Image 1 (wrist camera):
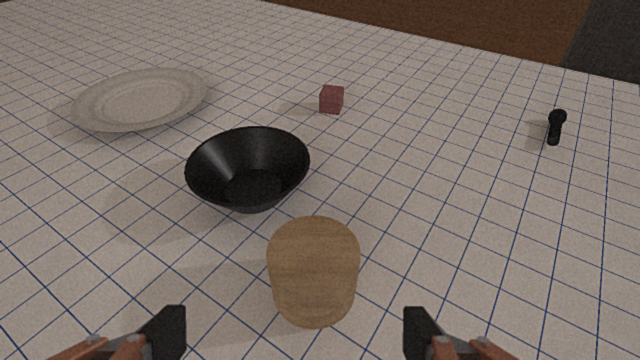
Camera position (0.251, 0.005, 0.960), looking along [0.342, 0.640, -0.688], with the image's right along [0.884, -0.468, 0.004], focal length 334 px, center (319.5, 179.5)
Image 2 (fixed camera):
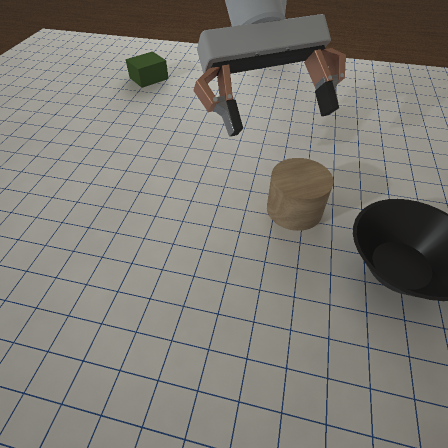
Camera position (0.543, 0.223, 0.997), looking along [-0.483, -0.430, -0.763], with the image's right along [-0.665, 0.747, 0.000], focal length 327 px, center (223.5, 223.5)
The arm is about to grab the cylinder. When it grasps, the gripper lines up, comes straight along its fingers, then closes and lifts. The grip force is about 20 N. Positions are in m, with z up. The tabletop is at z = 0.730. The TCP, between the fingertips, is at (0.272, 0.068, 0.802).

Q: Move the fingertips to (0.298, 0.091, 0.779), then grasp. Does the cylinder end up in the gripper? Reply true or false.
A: false

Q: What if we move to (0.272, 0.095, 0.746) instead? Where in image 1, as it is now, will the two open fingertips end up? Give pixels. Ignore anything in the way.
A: (201, 327) and (360, 328)

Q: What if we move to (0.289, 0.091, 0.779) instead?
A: (220, 294) and (395, 295)

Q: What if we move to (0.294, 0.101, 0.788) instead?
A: (219, 269) and (392, 270)
